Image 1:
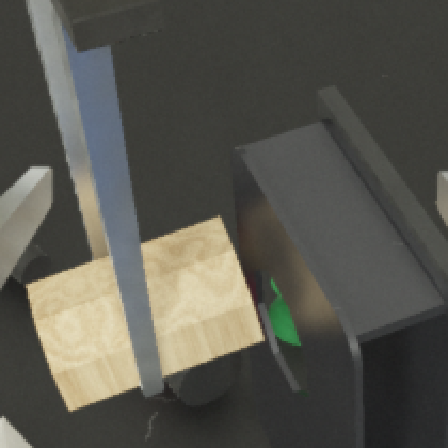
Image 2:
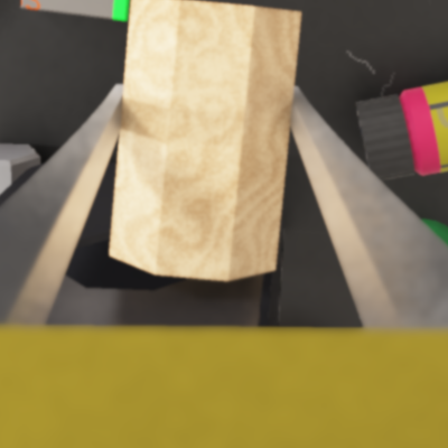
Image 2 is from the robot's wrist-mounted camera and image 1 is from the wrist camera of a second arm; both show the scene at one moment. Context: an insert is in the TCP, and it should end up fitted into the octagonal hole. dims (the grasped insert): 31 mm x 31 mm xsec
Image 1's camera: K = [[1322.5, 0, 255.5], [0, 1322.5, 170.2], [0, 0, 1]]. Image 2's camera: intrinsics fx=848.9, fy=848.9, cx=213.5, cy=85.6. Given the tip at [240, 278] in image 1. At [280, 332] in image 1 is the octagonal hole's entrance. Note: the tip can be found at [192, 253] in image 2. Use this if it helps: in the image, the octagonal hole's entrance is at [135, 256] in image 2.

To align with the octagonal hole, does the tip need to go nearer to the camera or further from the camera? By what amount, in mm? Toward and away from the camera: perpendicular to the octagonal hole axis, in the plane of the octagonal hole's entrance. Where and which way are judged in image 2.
10.3 mm further
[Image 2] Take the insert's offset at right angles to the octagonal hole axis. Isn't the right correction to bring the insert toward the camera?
No
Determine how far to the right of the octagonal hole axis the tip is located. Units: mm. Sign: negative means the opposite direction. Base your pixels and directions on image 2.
11.4
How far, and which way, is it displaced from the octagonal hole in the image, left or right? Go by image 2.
11.4 mm right
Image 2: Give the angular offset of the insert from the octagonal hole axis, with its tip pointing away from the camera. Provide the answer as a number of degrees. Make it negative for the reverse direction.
-6
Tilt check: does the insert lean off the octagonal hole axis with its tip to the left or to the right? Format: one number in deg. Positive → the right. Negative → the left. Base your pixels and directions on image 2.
-6
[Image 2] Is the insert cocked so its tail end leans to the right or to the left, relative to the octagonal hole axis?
right
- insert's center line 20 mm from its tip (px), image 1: [162, 307]
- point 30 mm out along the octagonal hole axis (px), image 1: [163, 374]
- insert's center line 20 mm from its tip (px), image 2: [202, 151]
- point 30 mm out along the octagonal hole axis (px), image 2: [131, 114]
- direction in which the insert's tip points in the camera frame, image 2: [-0.09, 0.99, 0.08]
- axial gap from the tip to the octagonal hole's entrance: 4.5 mm
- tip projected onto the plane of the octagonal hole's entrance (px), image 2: [193, 275]
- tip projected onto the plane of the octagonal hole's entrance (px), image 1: [258, 272]
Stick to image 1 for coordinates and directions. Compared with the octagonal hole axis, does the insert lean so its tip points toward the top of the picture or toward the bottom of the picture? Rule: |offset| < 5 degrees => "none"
none
